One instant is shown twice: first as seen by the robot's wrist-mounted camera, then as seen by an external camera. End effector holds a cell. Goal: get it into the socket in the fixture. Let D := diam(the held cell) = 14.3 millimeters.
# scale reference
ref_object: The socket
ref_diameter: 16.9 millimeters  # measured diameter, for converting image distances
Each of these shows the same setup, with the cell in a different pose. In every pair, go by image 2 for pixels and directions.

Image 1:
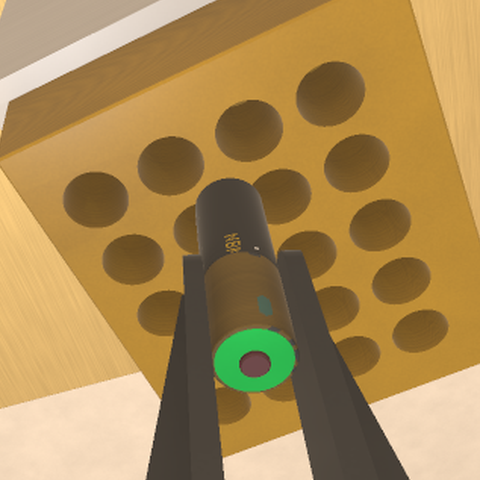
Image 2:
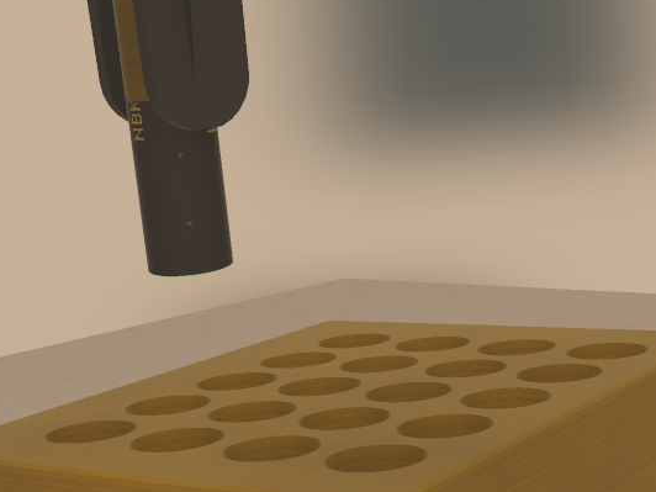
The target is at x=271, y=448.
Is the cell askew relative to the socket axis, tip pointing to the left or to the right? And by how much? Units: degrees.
right, 1 degree
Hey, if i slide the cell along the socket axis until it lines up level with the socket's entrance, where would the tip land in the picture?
x=210, y=446
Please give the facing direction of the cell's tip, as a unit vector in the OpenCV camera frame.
[0.09, 0.96, 0.25]

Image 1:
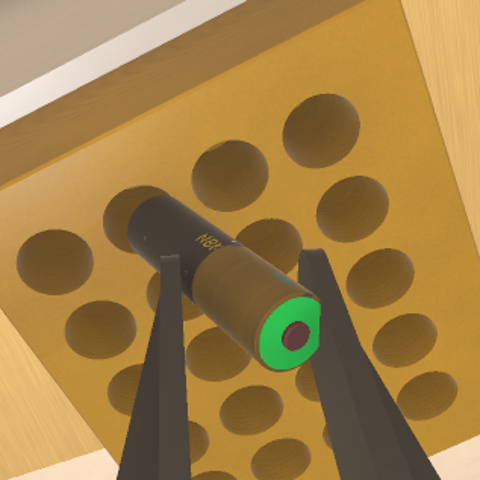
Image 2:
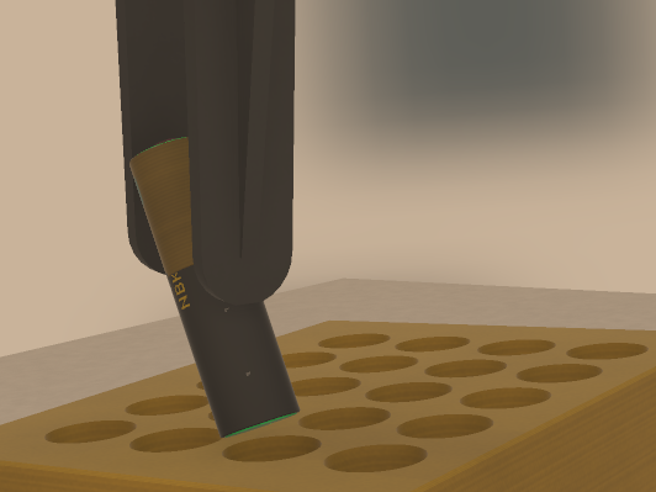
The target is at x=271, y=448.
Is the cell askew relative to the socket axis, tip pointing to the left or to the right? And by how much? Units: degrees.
right, 13 degrees
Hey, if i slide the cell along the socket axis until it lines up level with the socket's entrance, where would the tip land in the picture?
x=263, y=445
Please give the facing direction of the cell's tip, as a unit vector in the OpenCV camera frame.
[0.32, 0.95, -0.06]
